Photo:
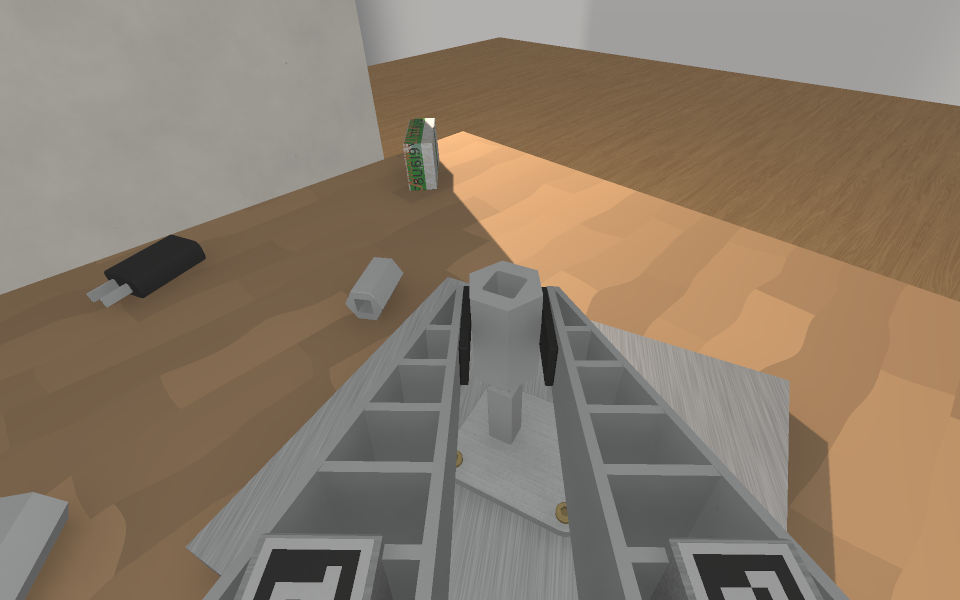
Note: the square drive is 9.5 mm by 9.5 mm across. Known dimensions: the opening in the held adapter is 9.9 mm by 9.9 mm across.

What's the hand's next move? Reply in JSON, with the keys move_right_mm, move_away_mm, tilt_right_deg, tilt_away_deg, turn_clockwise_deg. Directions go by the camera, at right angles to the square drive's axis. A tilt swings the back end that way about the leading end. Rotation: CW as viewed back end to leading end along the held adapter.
{"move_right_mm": -0.1, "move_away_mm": -0.2, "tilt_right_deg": 0, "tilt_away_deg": 0, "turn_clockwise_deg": 0}
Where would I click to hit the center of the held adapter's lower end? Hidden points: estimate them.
(505, 364)
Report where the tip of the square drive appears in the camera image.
(505, 381)
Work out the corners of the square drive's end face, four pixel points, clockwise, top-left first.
(499, 369), (520, 377), (510, 393), (489, 385)
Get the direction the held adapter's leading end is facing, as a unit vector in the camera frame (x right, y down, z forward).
[0.03, 0.76, 0.65]
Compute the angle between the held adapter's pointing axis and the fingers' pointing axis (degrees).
85 deg
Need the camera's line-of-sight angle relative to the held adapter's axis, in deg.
42 deg
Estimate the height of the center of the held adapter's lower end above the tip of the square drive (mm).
8 mm
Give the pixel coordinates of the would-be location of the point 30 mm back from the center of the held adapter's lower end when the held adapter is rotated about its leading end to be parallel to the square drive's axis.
(504, 293)
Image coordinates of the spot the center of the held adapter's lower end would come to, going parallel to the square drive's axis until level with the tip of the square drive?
(505, 381)
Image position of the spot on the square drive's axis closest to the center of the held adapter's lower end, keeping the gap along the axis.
(504, 364)
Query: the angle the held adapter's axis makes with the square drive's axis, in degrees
0 deg
